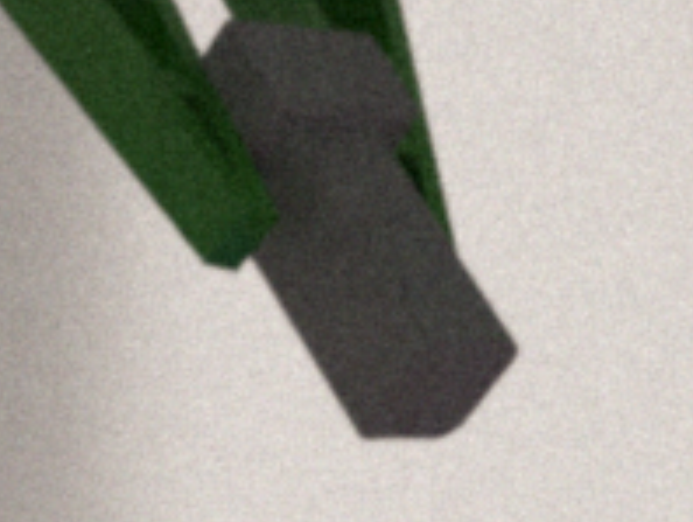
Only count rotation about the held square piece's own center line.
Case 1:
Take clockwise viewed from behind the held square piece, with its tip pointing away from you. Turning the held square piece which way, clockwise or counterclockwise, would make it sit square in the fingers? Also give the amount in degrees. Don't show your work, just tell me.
Counterclockwise, 5°
